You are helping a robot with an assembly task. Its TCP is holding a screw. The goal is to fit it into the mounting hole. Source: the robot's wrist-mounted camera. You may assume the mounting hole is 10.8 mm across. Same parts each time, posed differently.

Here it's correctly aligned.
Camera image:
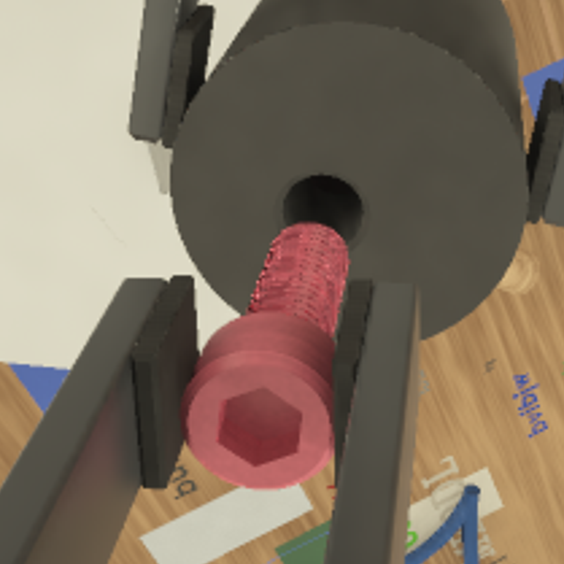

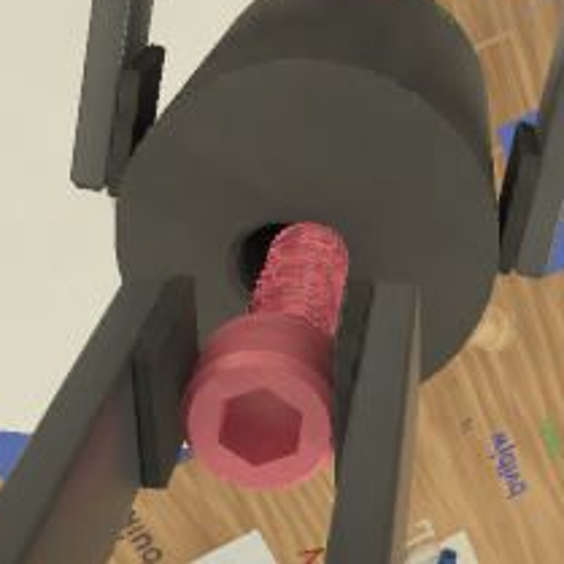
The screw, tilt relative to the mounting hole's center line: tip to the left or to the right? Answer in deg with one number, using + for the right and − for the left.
0

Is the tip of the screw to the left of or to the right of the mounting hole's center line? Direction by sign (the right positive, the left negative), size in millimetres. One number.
3

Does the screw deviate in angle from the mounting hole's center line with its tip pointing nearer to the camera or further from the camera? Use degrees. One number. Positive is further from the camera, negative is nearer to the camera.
-3

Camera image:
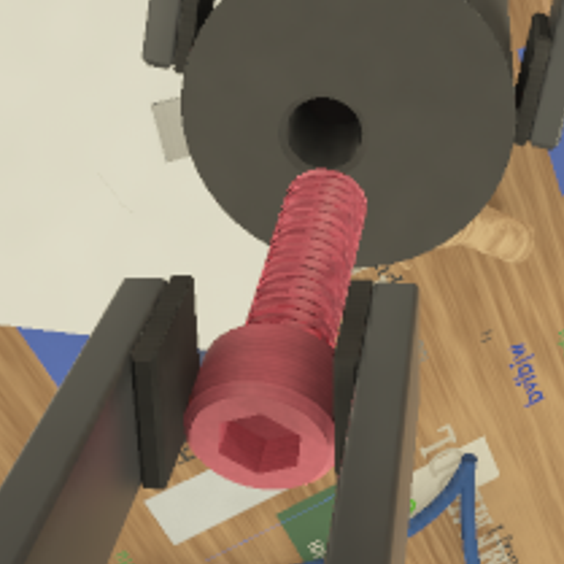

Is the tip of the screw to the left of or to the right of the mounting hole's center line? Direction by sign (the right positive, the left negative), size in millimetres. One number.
3

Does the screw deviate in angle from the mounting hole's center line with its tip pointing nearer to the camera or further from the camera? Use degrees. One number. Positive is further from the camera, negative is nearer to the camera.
-17

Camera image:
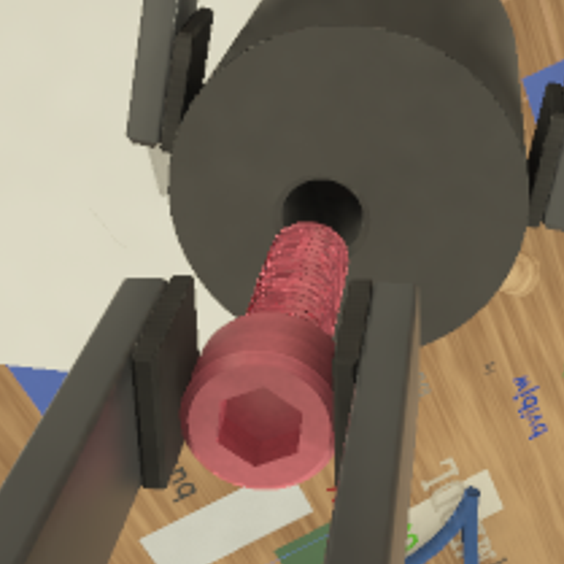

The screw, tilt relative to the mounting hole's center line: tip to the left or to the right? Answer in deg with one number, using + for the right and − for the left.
0

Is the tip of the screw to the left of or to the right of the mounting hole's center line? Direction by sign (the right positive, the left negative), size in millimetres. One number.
0

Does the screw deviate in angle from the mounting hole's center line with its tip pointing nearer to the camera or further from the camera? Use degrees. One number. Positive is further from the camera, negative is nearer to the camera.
0

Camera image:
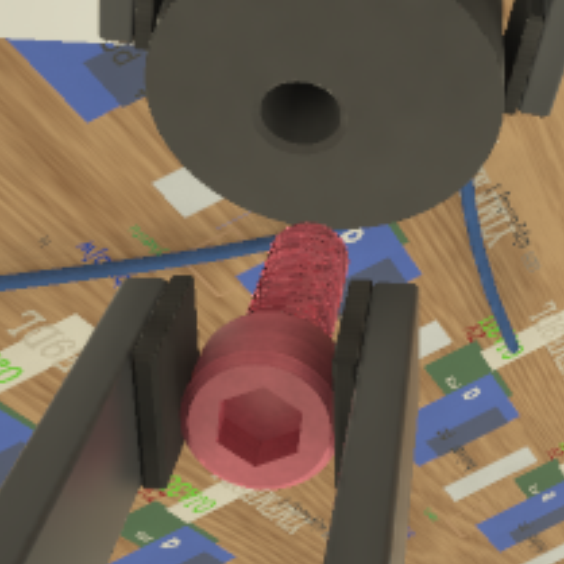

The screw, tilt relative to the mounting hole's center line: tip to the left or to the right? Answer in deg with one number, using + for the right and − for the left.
4

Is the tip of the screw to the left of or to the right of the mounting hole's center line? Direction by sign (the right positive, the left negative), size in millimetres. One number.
4

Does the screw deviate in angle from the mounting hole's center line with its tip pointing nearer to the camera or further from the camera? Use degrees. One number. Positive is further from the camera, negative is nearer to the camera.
20
